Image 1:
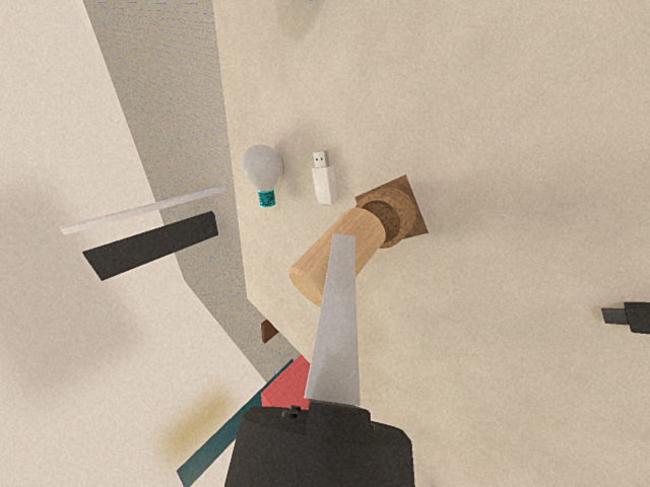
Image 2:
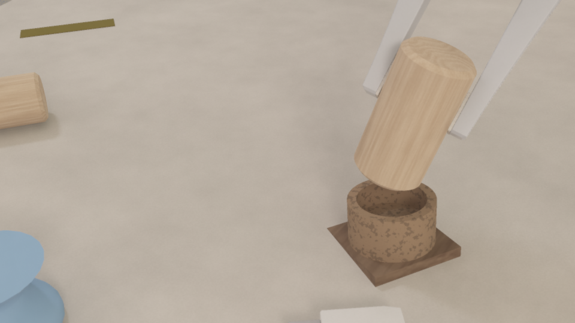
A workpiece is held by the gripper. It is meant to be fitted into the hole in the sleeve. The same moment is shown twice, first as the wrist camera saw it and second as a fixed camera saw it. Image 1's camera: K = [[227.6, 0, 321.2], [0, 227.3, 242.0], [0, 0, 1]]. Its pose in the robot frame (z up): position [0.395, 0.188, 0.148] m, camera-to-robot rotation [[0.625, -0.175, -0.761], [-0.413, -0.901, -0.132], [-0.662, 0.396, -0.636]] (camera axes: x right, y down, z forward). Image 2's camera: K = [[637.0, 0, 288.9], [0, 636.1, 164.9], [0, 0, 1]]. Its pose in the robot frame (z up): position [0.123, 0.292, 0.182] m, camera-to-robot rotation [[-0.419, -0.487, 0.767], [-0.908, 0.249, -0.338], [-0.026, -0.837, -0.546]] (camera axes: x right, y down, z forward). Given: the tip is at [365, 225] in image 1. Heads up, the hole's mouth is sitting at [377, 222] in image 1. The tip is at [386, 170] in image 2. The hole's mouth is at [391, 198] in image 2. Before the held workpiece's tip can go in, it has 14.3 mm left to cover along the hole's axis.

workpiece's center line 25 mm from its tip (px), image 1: [341, 252]
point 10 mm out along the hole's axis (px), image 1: [371, 227]
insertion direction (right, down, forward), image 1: [0.59, -0.37, 0.72]
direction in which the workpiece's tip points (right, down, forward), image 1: [0.62, -0.64, 0.45]
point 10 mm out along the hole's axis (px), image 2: [391, 177]
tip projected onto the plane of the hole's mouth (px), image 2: [386, 200]
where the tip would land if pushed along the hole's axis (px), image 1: [375, 218]
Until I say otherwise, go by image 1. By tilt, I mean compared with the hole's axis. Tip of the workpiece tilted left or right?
Right
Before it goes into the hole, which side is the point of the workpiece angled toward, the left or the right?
It's angled toward the right.
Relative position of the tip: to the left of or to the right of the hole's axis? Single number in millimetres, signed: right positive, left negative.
-2.1
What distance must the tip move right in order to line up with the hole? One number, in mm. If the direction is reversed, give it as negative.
2.1
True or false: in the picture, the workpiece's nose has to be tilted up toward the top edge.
False
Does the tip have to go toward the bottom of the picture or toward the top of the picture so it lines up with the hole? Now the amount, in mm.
2.2 mm down
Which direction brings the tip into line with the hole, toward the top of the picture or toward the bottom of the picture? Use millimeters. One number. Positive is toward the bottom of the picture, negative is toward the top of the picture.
2.2
